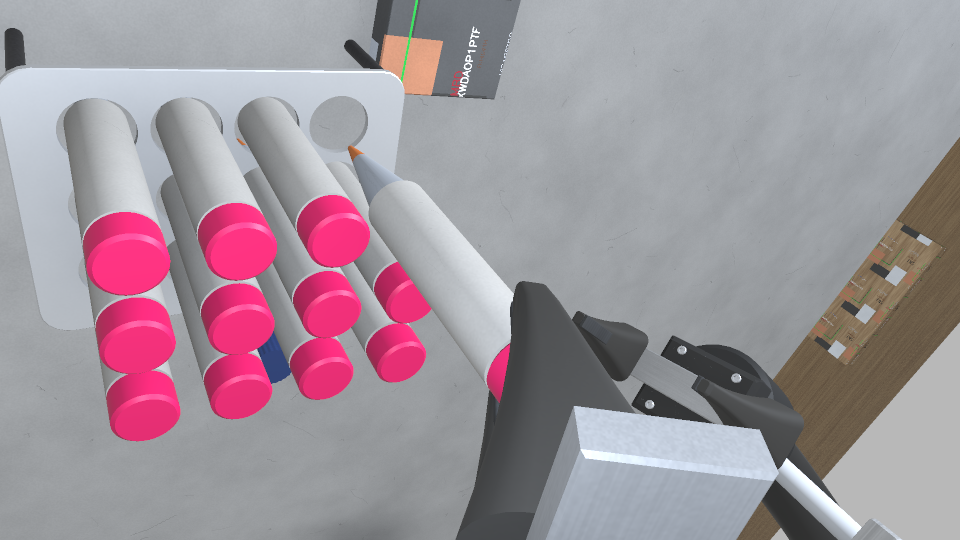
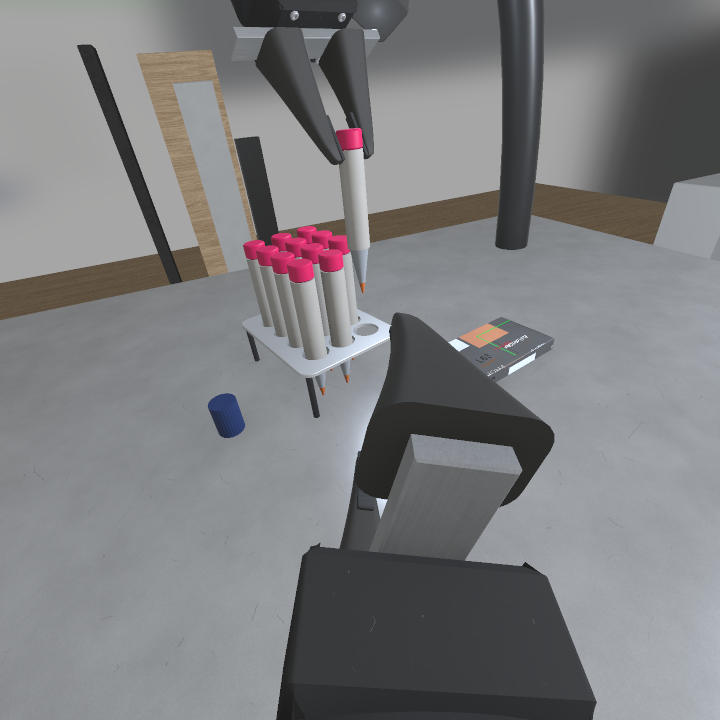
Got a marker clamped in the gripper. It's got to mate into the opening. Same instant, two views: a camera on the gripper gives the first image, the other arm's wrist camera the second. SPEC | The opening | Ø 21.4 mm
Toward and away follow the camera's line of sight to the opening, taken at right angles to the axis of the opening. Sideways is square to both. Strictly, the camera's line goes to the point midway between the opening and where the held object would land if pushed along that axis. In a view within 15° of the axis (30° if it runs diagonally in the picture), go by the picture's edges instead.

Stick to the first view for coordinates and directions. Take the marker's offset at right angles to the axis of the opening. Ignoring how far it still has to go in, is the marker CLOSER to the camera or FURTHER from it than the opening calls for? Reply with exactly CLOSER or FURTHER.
CLOSER

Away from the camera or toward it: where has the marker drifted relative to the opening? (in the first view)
Toward it

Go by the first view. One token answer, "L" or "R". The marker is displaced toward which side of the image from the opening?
L
